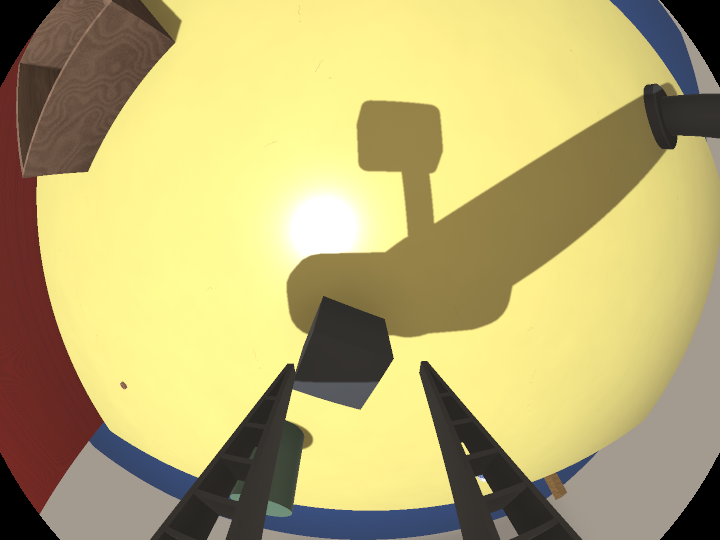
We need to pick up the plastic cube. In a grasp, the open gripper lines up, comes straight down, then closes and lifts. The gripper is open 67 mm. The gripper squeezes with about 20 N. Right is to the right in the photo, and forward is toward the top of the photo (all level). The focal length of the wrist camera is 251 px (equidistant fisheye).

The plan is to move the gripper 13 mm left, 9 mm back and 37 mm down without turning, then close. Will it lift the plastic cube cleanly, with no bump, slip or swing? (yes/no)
yes

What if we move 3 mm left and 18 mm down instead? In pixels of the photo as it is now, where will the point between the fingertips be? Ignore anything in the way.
(352, 350)

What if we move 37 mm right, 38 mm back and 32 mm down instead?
(407, 379)

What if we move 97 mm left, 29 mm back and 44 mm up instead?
(182, 442)

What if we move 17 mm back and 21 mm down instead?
(357, 369)

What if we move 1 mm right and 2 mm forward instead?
(358, 367)

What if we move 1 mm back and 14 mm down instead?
(357, 356)
